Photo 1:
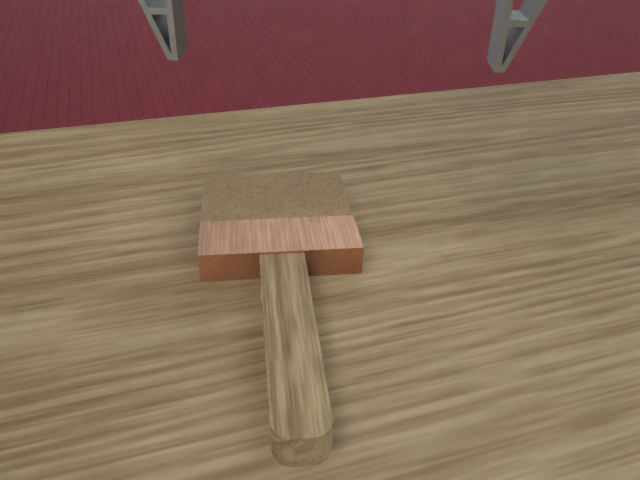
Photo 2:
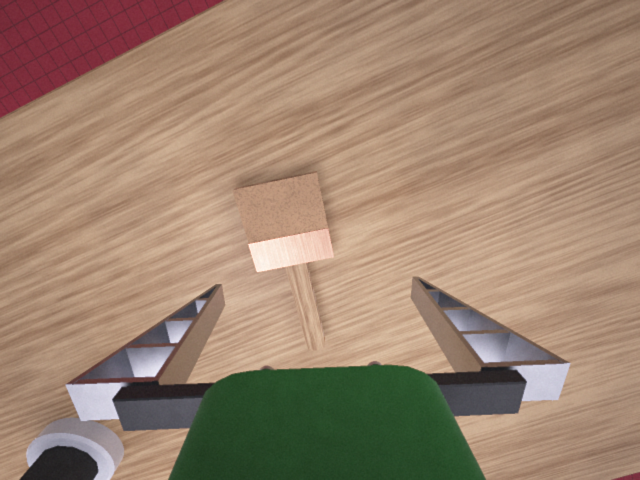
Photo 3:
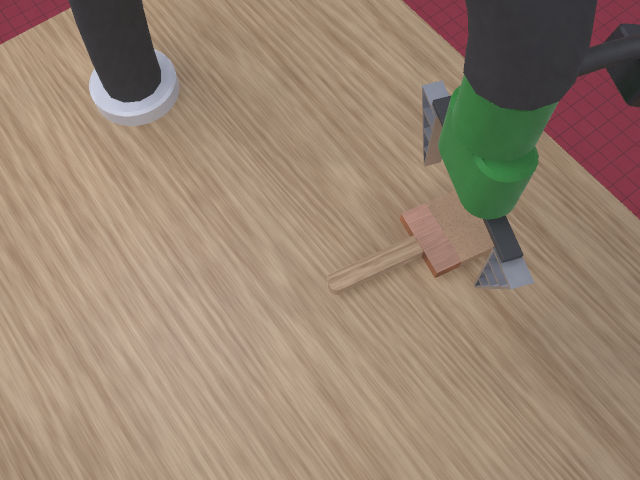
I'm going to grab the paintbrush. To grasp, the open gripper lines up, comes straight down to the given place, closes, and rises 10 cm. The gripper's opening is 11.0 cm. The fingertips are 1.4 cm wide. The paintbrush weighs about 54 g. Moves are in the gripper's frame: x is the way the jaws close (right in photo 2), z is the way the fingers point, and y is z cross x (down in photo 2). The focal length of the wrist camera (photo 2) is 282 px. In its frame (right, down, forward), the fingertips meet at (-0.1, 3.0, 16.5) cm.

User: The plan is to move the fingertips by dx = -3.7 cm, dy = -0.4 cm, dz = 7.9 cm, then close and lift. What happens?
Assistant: It's held firmly, and lifts cleanly.
